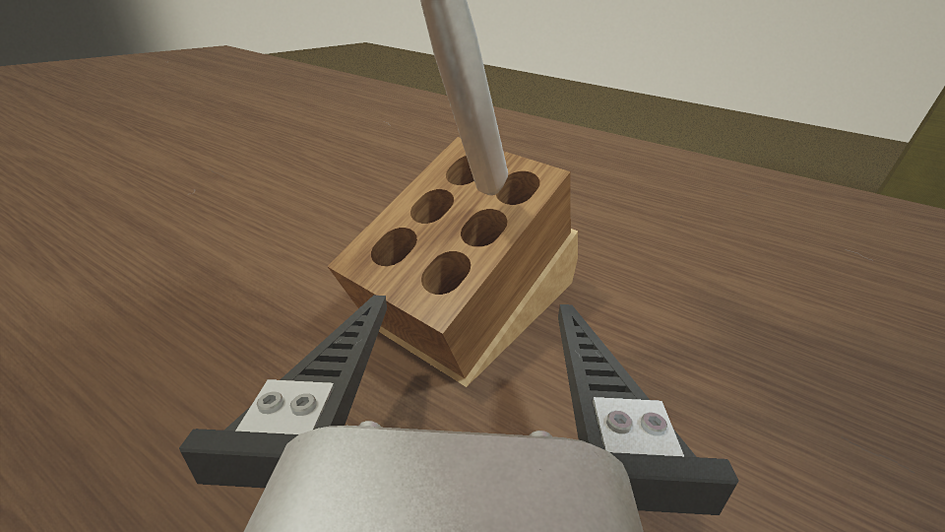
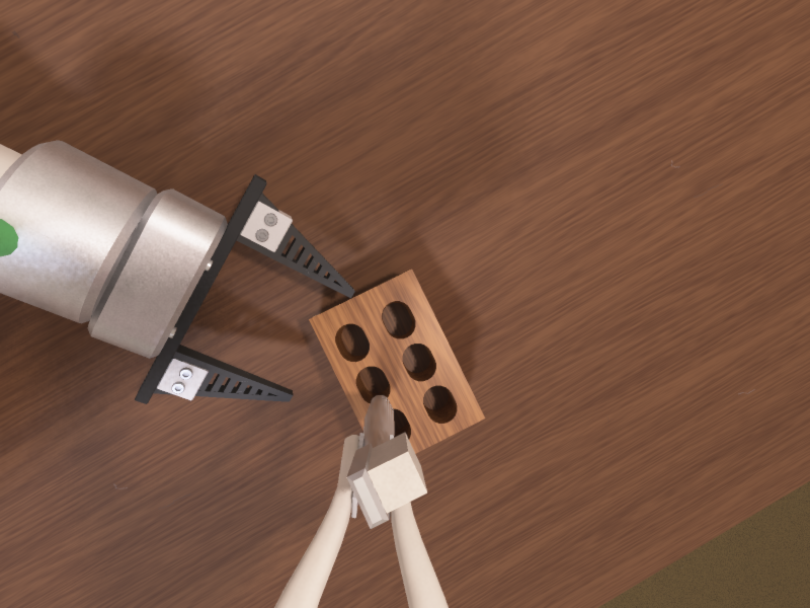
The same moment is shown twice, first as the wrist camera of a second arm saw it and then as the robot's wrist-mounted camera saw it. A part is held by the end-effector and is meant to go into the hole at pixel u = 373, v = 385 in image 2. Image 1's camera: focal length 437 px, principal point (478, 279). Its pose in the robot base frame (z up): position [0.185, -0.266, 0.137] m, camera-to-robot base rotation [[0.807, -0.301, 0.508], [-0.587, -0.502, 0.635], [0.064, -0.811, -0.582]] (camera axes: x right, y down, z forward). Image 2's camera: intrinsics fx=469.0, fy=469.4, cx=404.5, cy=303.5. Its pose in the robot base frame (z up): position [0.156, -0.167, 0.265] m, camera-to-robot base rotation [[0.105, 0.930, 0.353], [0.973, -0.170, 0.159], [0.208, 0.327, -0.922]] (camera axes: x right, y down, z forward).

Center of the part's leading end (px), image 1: (494, 187)
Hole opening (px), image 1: (483, 227)
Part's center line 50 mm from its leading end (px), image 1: (459, 59)
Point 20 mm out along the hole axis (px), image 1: (474, 188)
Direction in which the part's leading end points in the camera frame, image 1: [0.22, 0.54, 0.81]
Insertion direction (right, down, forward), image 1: [0.17, 0.58, 0.80]
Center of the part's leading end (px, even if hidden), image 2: (382, 407)
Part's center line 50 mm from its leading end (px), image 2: (379, 425)
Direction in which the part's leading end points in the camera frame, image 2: [-0.03, 0.09, 1.00]
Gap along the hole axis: 11.5 mm
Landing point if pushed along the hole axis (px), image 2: (382, 403)
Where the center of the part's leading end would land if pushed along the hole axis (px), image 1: (498, 209)

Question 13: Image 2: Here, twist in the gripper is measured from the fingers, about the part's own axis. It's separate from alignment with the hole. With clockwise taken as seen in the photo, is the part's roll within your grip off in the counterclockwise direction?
Yes

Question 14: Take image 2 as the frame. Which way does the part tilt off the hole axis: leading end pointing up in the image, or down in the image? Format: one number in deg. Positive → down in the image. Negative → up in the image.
4

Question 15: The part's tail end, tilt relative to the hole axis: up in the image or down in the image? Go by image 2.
Up

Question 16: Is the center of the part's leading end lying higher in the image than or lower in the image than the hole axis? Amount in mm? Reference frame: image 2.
Lower, 9.1 mm

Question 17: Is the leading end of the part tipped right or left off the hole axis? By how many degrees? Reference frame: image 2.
Right, 1 deg

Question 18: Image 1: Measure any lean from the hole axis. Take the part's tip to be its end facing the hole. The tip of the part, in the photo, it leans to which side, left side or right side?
right

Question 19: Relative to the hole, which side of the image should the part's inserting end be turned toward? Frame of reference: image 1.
Left

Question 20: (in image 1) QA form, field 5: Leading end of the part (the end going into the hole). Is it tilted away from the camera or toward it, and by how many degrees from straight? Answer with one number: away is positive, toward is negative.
2°

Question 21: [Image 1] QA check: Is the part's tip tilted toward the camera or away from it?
The tip is tilted 2° away from the camera.
